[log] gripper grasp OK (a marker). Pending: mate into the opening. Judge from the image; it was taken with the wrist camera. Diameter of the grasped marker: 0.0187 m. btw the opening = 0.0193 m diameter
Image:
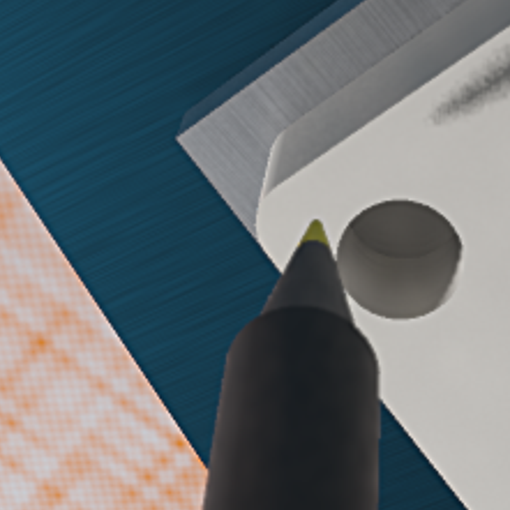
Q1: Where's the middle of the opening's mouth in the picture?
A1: x=400, y=261
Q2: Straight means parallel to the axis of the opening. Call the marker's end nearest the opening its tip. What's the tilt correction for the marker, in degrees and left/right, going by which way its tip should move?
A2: 2° right
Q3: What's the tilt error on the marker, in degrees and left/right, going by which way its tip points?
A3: 2° left
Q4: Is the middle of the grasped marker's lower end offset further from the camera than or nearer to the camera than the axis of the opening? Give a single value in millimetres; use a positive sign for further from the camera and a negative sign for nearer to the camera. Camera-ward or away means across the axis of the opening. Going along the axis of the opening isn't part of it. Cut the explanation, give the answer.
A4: -10
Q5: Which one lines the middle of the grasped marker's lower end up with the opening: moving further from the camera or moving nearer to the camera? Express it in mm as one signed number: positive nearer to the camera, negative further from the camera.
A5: -10
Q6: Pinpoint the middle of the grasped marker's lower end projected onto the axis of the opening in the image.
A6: x=397, y=298
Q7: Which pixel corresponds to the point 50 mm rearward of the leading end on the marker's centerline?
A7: x=299, y=417
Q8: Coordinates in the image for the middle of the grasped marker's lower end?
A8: x=316, y=225
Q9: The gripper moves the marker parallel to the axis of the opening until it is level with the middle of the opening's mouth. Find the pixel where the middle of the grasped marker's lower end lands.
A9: x=321, y=190
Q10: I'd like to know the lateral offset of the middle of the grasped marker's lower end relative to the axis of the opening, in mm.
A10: 16 mm
